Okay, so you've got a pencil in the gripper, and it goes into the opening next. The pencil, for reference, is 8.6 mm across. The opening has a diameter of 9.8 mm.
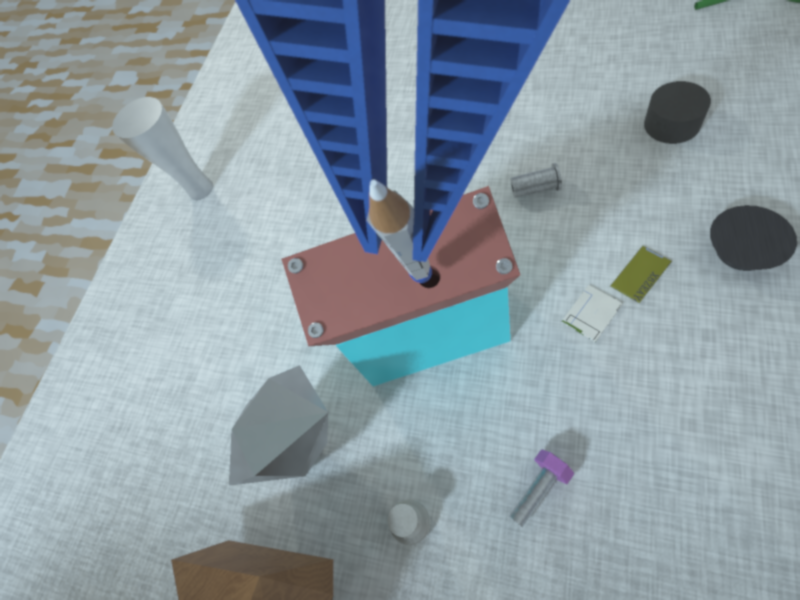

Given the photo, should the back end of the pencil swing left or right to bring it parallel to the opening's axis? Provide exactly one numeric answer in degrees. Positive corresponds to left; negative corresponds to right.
0
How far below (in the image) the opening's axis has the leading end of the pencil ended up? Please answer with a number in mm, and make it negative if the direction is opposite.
-0.4
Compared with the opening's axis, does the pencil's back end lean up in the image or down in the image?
Down
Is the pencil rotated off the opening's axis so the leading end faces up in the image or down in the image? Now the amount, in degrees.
Up, 2°
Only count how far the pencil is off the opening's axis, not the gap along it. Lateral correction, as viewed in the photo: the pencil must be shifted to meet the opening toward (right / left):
Right
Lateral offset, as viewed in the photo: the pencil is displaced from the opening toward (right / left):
Left
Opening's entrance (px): (428, 276)
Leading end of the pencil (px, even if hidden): (420, 272)
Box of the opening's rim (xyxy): [417, 265, 440, 288]
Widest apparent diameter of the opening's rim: 23 px
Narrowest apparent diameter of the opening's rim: 23 px
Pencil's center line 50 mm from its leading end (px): (412, 256)
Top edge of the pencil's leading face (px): (420, 264)
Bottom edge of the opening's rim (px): (428, 288)
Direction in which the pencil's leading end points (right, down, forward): [0.09, 0.04, 1.00]
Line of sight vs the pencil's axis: 6°
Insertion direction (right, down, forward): [0.10, 0.07, 0.99]
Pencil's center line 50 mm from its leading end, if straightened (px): (411, 251)
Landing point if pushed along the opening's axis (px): (422, 275)
